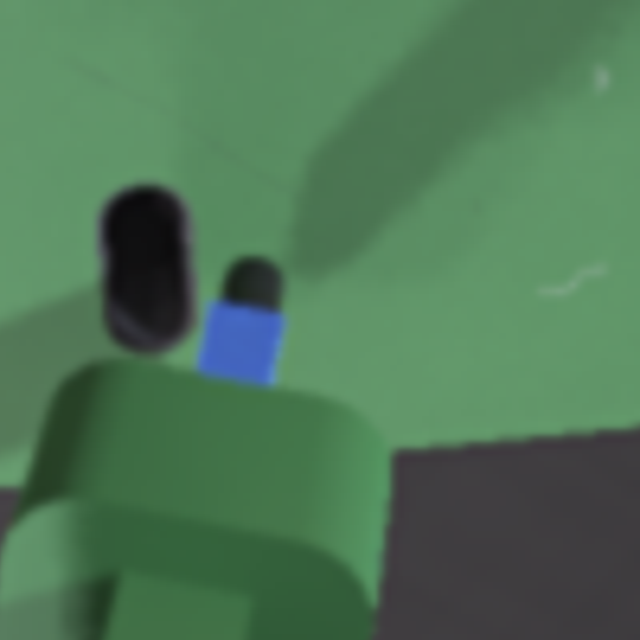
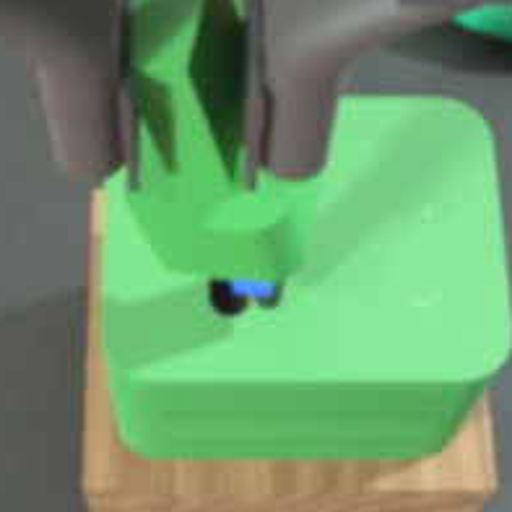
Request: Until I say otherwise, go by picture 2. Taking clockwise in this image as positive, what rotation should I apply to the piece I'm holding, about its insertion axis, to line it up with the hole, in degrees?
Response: -12.1°

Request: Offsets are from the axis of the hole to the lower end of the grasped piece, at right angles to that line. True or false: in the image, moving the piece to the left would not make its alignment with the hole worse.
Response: True

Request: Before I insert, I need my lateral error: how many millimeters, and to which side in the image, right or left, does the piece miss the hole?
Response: 5.1 mm, right

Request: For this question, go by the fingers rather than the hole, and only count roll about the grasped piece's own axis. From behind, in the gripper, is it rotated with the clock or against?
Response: with

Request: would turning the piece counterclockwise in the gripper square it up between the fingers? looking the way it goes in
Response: yes

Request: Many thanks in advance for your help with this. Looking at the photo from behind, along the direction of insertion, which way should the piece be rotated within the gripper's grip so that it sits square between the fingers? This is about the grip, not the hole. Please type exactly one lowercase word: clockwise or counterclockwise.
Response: counterclockwise

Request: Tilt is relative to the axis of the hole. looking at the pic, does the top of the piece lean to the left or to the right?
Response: left

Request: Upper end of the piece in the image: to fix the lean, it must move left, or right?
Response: right

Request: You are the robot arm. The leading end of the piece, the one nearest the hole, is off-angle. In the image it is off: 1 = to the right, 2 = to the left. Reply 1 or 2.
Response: 1

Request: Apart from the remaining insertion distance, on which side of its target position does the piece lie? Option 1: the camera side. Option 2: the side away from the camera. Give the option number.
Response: 1

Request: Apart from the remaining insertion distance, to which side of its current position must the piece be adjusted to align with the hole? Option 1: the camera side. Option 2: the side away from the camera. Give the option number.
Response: 2
